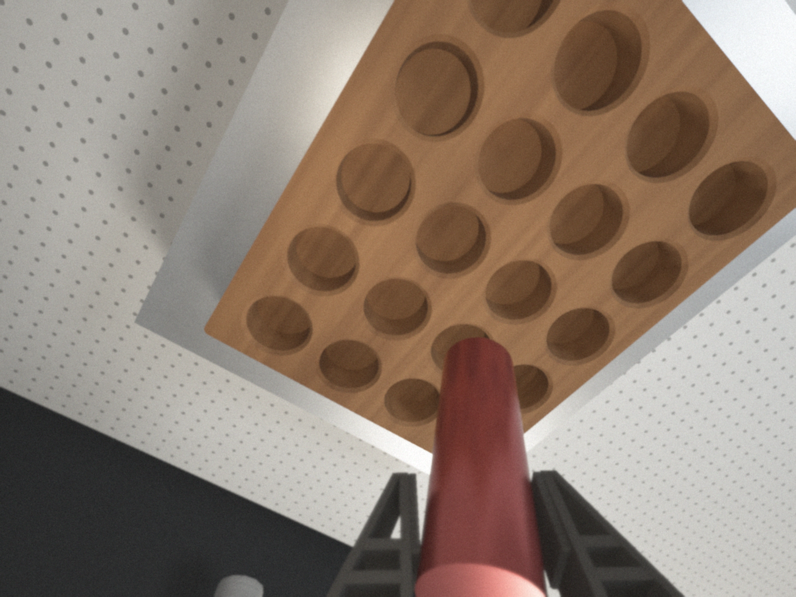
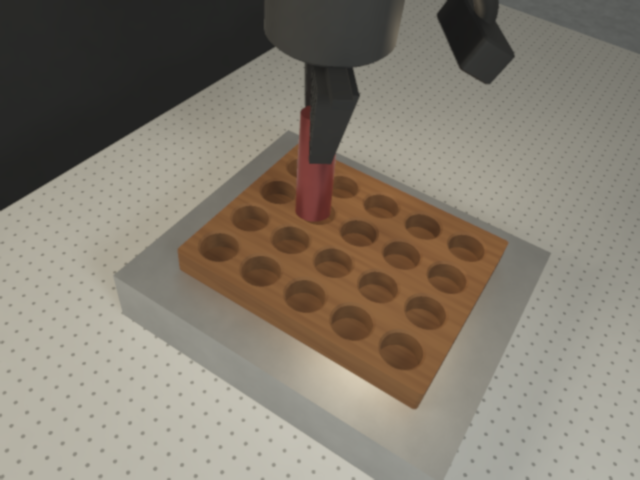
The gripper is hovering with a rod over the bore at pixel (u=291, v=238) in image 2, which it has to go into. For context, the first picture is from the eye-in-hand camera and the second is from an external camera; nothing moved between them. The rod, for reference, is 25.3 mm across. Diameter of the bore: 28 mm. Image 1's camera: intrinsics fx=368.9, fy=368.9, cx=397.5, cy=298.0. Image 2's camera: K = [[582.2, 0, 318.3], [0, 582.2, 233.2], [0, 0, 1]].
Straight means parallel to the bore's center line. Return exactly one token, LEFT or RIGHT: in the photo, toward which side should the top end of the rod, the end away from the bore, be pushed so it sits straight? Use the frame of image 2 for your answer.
RIGHT
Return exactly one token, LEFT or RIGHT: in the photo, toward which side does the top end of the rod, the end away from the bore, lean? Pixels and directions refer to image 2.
LEFT
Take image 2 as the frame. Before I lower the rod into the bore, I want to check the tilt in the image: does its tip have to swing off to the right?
No
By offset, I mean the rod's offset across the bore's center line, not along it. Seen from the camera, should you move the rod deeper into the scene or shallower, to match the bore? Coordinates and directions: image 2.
Shallower
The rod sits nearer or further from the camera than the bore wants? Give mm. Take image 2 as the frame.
Further, 1 mm.
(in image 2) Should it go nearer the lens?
Yes
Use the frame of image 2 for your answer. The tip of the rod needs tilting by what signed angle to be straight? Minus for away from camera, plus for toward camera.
-11°
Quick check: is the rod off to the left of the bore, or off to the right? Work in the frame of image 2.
It's off to the right.
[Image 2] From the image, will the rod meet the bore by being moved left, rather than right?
Yes
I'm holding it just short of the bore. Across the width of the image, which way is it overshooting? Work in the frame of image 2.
To the right.
